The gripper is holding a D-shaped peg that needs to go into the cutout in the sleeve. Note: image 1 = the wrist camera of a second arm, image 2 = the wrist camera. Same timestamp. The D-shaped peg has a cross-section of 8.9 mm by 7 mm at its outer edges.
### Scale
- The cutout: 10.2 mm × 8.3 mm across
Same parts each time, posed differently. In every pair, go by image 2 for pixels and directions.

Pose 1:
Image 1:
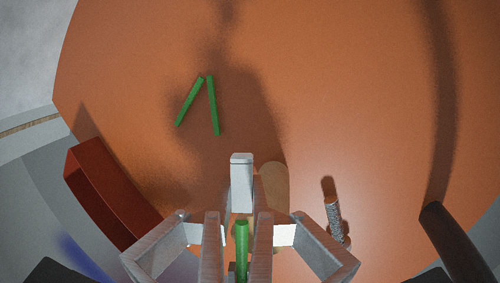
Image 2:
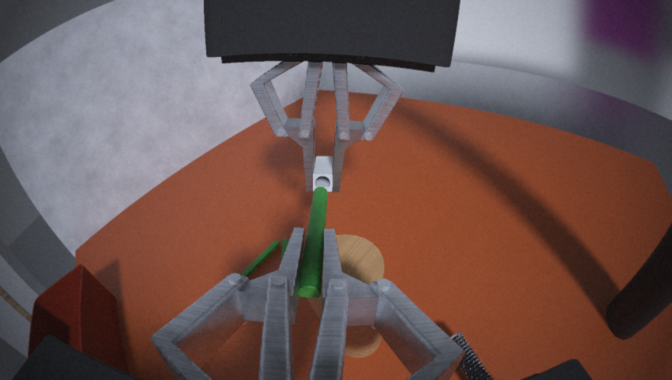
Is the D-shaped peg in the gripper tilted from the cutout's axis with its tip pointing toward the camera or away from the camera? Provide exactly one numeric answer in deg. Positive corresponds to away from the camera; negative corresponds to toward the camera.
-2
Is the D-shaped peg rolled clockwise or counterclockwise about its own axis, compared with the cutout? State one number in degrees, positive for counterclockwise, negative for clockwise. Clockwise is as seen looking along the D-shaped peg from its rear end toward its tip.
-1
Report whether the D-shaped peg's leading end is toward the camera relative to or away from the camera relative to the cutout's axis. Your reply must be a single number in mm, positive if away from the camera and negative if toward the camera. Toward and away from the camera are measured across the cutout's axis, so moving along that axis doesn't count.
1.5
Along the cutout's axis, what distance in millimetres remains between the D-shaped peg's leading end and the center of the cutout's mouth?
11.2 mm

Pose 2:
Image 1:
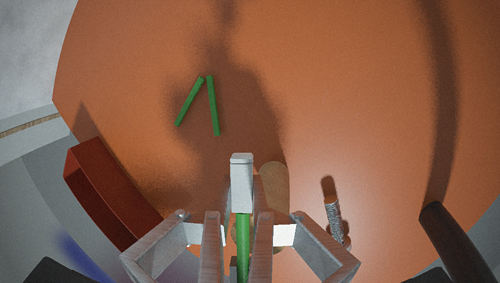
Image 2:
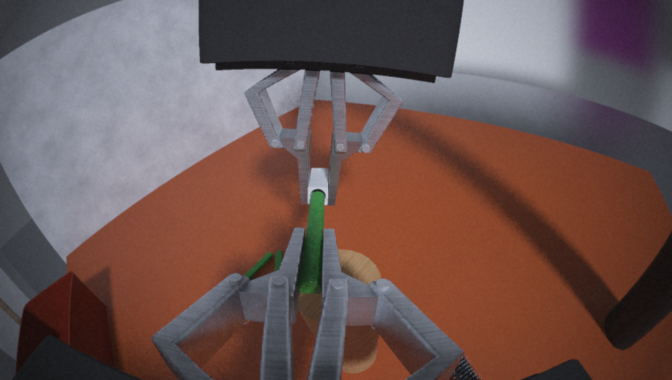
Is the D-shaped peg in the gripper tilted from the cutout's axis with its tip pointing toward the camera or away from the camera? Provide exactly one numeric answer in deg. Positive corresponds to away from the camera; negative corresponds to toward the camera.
0
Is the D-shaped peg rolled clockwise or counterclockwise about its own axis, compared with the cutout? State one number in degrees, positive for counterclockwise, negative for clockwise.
0
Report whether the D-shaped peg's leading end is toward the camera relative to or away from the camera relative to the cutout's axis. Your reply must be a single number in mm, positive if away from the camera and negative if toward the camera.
0.0
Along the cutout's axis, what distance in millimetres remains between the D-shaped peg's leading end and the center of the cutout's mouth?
2.1 mm

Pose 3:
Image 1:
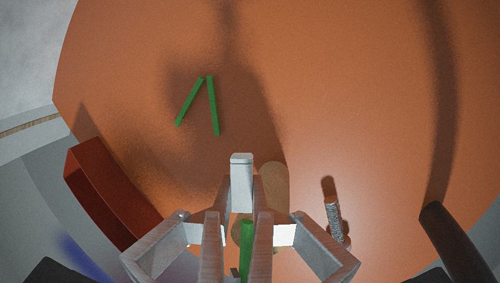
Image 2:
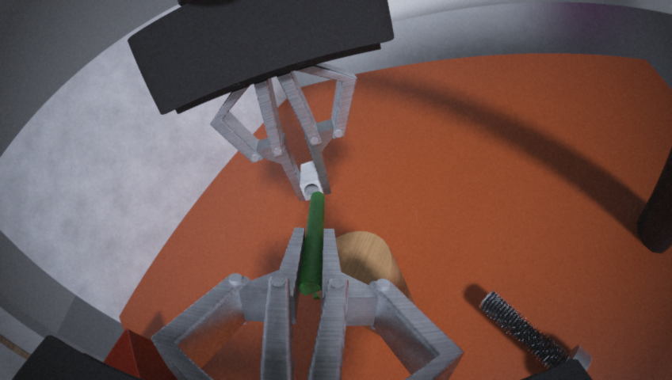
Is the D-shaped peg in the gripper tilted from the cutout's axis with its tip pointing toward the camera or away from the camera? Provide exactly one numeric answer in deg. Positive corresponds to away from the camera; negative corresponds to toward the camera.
4
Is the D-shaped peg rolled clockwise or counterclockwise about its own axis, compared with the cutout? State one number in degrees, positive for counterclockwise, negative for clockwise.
12
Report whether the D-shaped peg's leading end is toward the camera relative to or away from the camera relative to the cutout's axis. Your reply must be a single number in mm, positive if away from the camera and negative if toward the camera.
-0.3
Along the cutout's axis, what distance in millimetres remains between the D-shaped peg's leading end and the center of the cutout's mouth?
10.1 mm
